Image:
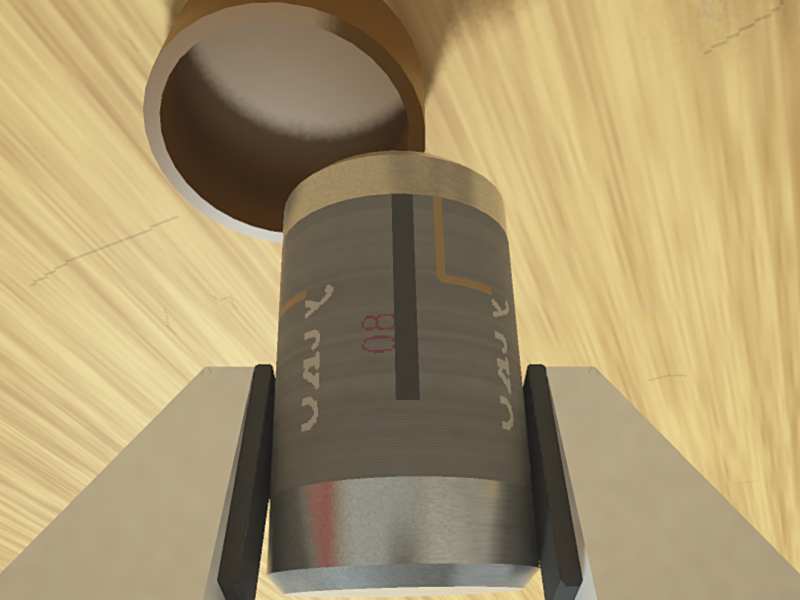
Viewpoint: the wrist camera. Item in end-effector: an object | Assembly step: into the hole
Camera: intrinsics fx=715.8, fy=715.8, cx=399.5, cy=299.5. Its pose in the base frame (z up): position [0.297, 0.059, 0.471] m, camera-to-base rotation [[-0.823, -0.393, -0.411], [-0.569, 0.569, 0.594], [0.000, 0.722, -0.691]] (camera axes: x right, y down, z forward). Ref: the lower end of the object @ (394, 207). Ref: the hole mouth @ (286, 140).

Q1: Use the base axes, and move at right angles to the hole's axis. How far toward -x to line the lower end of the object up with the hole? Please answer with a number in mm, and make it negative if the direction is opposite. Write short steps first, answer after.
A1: Move to the right ≈ -16.8 mm, along [-0.89, -0.45, 0.00]
Move further from the camera ≈ 0.3 mm, along [-0.45, 0.89, 0.00]
x: -16.8 × -0.89 + 0.3 × -0.45 = 14.8 mm
Final answer: -14.8

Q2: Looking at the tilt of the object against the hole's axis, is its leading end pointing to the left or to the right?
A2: Left

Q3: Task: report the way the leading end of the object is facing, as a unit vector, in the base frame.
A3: [0.21, -0.26, -0.94]

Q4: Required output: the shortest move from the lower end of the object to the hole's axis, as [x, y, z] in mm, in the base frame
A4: [14.9, 7.8, 0.0]

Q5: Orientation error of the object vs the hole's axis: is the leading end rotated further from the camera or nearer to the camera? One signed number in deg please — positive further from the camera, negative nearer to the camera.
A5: -19

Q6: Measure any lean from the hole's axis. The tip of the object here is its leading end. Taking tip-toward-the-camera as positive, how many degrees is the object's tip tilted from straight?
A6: 19 degrees

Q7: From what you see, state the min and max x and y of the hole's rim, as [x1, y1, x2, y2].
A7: [159, 20, 410, 233]

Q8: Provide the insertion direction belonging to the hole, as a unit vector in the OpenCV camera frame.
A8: [0.00, -0.72, 0.69]

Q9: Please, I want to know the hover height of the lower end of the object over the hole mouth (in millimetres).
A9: 13.8 mm

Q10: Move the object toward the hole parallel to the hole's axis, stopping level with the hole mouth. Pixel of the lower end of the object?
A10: (395, 151)

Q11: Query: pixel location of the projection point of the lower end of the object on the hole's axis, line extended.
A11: (276, 195)

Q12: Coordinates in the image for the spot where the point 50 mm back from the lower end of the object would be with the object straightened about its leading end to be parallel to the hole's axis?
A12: (391, 542)
